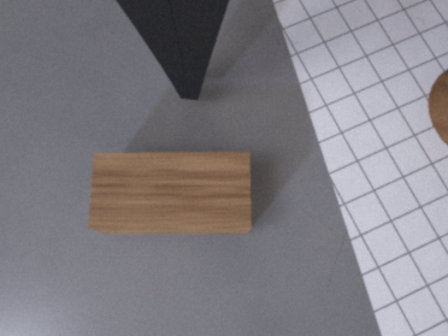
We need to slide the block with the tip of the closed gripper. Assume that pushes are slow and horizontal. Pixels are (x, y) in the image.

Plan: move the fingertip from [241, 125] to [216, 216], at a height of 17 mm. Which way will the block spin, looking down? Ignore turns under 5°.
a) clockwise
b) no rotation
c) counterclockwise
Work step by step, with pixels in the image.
In the image, it goes mostly down.
The center of mass is at [174, 195].
The push's line passes right of the center of mass.
Pushing down, right of the center of mass, turns it clockwise.
Answer: a
